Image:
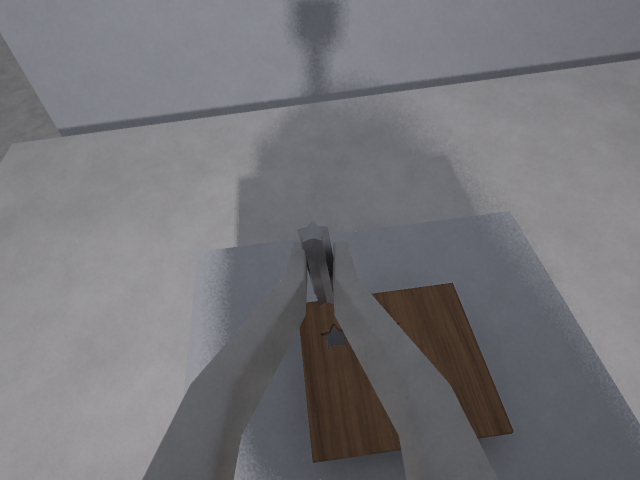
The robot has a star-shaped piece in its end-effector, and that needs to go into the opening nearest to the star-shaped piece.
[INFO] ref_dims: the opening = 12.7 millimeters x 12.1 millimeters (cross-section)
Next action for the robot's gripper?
Tilt the star-shaped piece's top 4.4 degrees right, pivoting on its leading end. Roll it 6.7 degrees counterclockwise, as seen from its top. Shift the star-shaped piece 2.1 mm right and 4.4 mm to the near side. Then slide it straight in.

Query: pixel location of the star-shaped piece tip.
[326, 295]

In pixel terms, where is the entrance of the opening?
[335, 336]

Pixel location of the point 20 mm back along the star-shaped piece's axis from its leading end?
[319, 263]

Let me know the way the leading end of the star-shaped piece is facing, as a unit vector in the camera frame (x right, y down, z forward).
[0.14, 0.66, 0.74]

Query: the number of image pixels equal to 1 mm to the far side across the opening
2.1

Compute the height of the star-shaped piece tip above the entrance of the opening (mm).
23.2 mm

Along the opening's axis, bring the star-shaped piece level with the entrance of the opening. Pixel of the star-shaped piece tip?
[329, 327]
